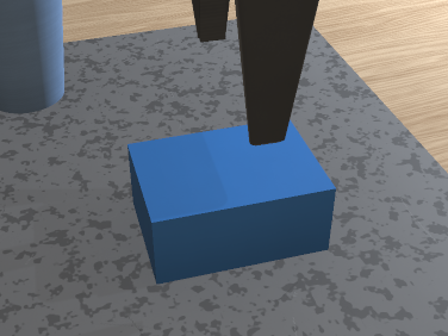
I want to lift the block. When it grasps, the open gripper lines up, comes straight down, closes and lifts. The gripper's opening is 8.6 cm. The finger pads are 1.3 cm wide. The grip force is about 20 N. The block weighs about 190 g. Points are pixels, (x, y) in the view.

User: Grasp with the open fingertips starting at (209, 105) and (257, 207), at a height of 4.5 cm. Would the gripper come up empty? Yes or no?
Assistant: Yes
